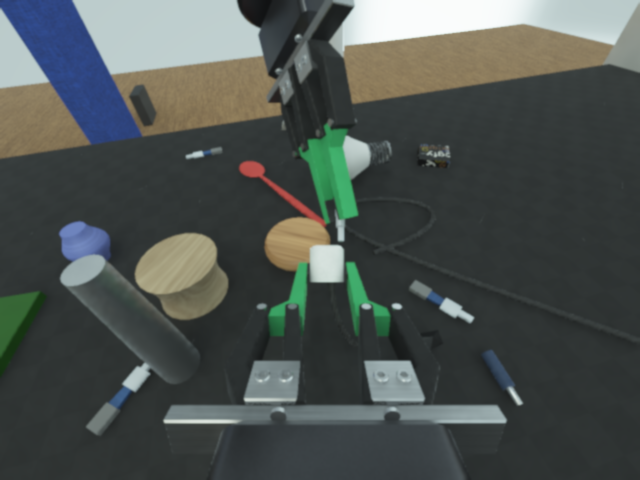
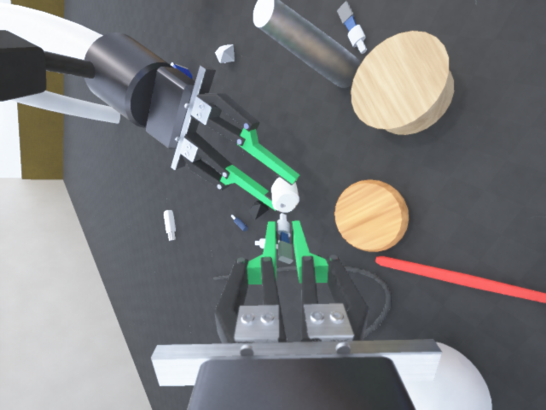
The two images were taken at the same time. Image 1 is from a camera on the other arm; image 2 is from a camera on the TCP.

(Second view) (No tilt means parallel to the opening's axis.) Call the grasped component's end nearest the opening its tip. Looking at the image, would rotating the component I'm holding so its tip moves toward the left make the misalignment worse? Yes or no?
No
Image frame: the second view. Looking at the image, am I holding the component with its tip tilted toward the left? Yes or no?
No
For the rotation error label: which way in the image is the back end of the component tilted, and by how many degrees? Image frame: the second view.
Left, 2.3°
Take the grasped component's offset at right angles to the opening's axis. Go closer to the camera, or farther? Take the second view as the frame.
Closer.
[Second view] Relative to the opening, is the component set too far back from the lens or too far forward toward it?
Too far back from the lens, 7 mm.
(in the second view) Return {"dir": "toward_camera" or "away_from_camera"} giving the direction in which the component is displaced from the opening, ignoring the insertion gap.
{"dir": "away_from_camera"}
